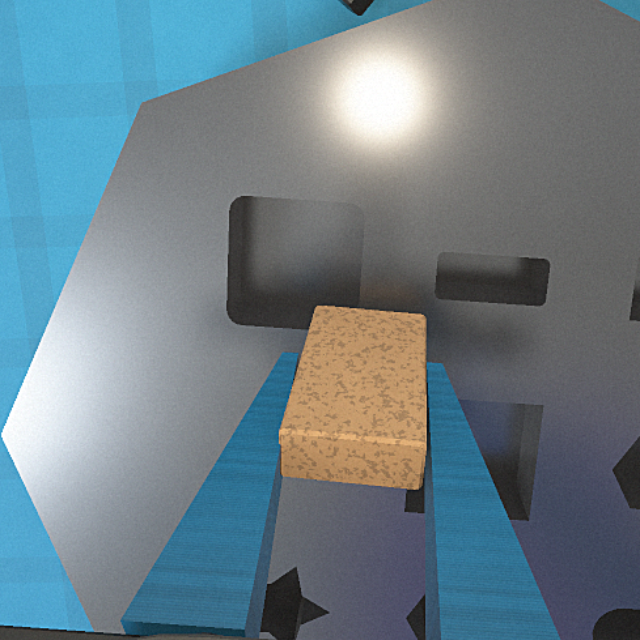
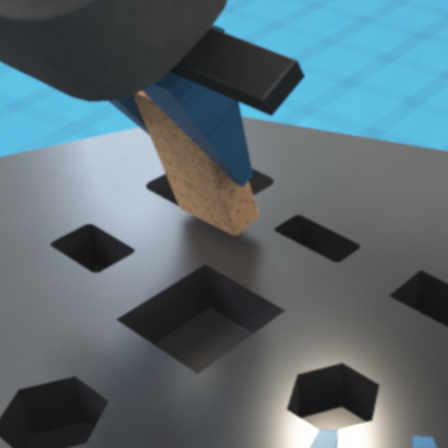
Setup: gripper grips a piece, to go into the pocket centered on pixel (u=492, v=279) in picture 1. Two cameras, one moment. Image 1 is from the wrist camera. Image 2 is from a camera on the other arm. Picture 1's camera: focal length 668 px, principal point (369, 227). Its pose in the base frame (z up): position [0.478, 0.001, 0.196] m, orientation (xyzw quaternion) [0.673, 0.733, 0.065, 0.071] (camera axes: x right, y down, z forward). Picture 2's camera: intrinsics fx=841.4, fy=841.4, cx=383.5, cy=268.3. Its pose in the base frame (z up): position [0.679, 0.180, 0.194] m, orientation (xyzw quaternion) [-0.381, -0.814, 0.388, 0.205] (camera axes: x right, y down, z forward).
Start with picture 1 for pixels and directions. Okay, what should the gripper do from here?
Tilt the piece's rear end 6° right and 11° towards the camera, pivoting on its tip. Move the piece 32.1 mm right and 4.0 mm towards the camera. Then push it straight in.
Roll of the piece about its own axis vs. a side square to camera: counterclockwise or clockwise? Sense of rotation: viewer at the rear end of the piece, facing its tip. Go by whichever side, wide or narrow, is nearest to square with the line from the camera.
Counterclockwise
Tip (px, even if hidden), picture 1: (369, 328)
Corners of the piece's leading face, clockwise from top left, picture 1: (318, 306), (423, 315), (419, 350), (316, 341)
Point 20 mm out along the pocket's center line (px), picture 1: (507, 303)
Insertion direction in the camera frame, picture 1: [0.02, -0.19, 0.98]
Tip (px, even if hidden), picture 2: (219, 212)
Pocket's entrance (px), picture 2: (316, 237)
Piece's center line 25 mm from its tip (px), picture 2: (197, 151)
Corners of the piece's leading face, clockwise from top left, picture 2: (181, 208), (203, 190), (258, 216), (236, 236)
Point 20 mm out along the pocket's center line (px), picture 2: (316, 184)
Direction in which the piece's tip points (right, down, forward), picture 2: [0.13, 0.68, 0.72]
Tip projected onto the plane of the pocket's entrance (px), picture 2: (220, 221)
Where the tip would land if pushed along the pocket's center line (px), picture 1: (369, 323)
